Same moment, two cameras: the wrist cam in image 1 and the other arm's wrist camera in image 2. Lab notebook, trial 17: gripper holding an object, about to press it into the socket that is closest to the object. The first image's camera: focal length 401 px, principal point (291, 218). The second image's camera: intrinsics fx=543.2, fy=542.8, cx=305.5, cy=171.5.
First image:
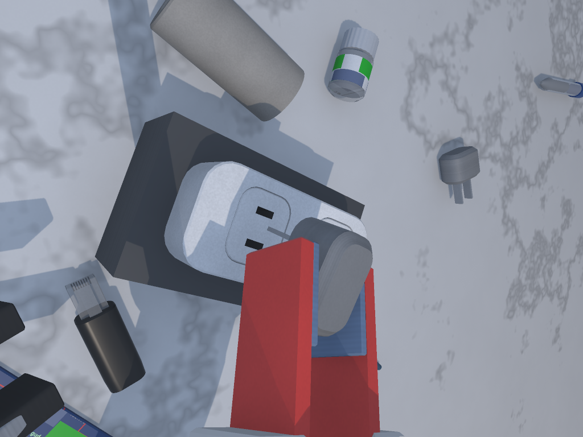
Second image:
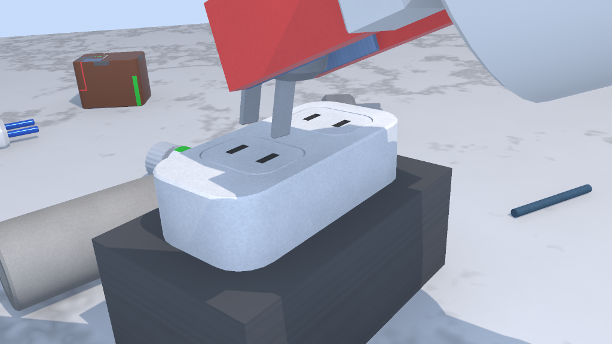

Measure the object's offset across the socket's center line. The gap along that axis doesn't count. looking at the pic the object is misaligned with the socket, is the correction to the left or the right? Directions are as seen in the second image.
to the left
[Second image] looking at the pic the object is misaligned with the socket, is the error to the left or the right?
to the right
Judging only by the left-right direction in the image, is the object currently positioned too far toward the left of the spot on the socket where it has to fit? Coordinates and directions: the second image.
No
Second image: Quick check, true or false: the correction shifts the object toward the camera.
False
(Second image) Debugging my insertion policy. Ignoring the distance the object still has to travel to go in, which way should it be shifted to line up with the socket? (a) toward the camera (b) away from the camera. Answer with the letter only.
b
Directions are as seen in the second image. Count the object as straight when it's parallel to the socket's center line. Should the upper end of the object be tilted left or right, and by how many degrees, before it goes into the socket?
Left, 9 degrees
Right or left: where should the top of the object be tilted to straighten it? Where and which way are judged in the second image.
left
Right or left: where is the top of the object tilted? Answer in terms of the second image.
right
